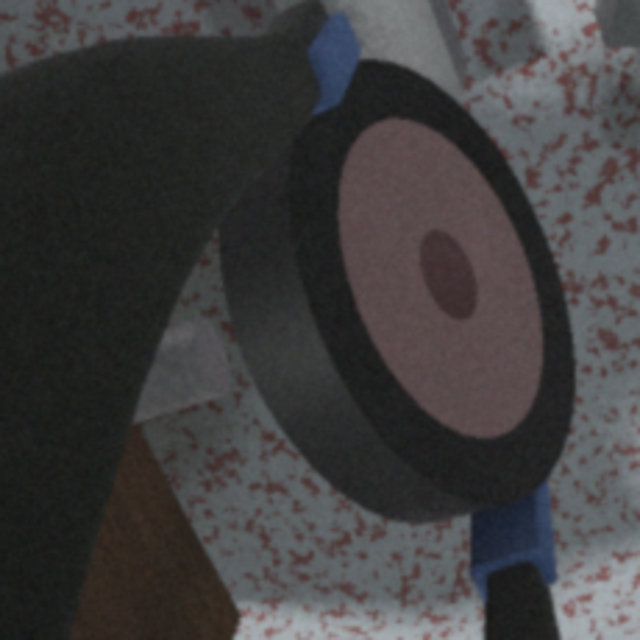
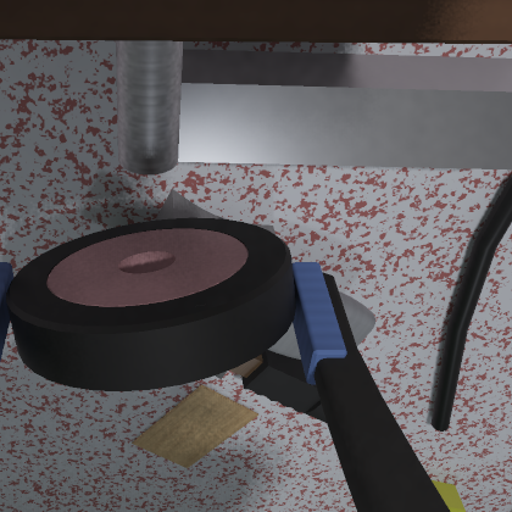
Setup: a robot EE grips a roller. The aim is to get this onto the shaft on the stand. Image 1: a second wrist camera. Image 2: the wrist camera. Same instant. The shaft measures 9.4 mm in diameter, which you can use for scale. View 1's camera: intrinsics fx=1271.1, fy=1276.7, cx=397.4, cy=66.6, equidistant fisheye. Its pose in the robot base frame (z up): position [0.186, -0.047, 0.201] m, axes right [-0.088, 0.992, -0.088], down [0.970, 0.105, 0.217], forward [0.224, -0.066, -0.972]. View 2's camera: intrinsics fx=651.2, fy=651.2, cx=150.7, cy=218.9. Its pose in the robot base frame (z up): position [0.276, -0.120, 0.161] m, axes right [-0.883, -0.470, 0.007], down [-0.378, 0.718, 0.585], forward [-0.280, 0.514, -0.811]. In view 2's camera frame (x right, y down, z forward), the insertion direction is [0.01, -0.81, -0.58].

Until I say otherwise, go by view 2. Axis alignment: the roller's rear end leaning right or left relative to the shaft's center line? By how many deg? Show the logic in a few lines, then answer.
Leading end at (146, 262)
10 mm back along its center line: (154, 313)
If it were straight, that would be at (146, 304)
The difference has a component of 8.6 px right
At about 5.53 px/mm, that's 8.6 / 5.53 = 1.6 mm
Its rear end leans asin(1.6 / 10) = 9° that way, so its leading end points left
Final answer: 9° right
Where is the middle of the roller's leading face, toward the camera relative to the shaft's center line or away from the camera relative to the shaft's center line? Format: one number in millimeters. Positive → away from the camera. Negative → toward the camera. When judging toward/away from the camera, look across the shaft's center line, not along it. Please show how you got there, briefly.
View 2: leading end at (146, 262), shaft at (148, 159)
View 1: leading end at (375, 303), shaft at (211, 355)
Let g be the gap along the axis, d the offset away from view 2's camera, and s the offset to the right in view 2
s ≈ -0.1 mm
In view 2 it looks 17.9 mm out along the axis: 0.86 g - 0.51 d = 17.9
In view 1 it looks 18.7 mm out along the axis: 0.93 g + 0.35 d - 0.13 s = 18.7
Solving: g = 20.4 mm, d = -0.7 mm
Final answer: -0.7
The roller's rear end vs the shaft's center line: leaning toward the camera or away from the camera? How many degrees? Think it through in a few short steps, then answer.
Leading end at (146, 262)
10 mm back along its center line: (154, 313)
If it were straight, that would be at (146, 304)
The difference has a component of 12.2 px toward the camera
At about 3.85 px/mm, that's 12.2 / 3.85 = 3.2 mm
Its rear end leans asin(3.2 / 10) = 19° that way, so its leading end points away from the camera
Final answer: 19° toward
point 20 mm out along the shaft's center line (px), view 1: (373, 301)
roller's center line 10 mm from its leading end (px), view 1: (449, 274)
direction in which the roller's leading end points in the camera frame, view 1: [-0.78, 0.40, 0.49]
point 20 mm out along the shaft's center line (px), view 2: (147, 258)
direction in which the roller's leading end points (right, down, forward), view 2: [-0.14, -0.95, -0.29]
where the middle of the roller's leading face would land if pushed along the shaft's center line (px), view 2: (147, 161)
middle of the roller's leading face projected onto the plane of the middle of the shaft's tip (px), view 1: (210, 358)
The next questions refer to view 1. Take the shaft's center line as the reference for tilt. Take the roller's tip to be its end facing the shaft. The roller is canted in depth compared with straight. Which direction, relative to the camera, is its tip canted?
Away from the camera
